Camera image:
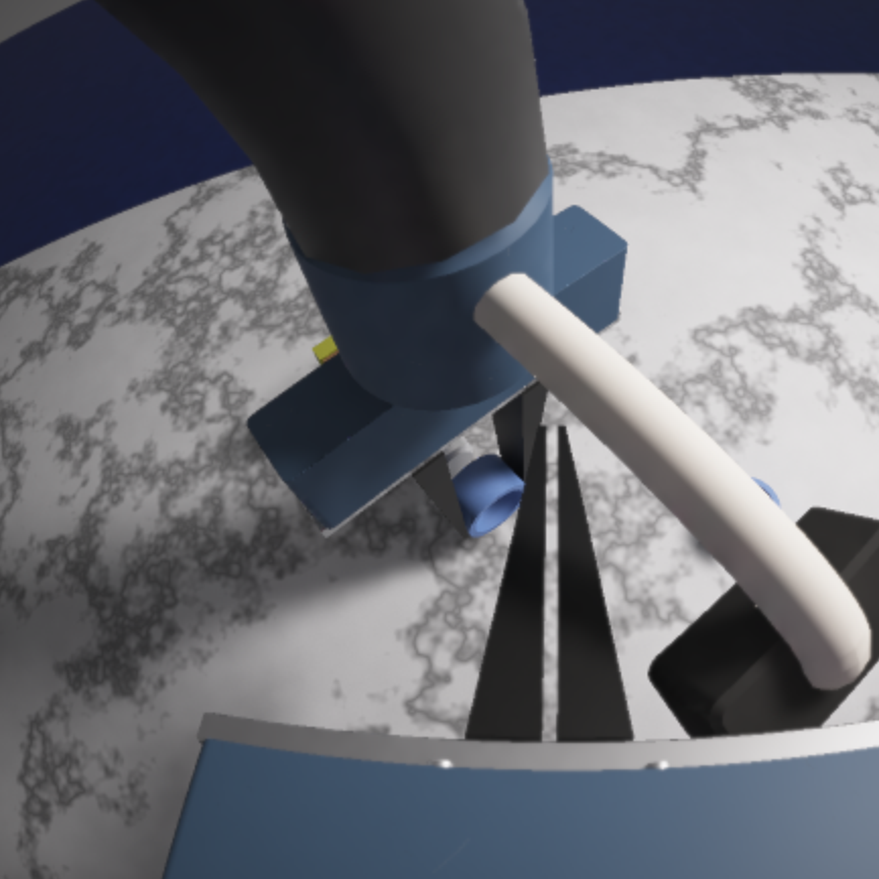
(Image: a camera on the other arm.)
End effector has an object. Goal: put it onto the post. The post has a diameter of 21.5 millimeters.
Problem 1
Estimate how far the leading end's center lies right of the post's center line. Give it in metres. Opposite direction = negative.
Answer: +0.0007
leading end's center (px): (471, 479)
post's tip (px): (457, 465)
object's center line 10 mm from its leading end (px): (485, 496)
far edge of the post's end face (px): (462, 471)
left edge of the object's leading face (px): (444, 503)
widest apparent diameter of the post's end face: 39 px
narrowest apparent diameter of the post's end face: 16 px
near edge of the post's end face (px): (451, 459)
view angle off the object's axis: 68 degrees
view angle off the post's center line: 66 degrees
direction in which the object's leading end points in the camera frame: [-0.65, -0.67, 0.36]
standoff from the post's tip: 0.0100 m
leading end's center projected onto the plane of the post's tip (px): (457, 463)
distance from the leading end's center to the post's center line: 0.0013 m
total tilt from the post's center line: 0 degrees
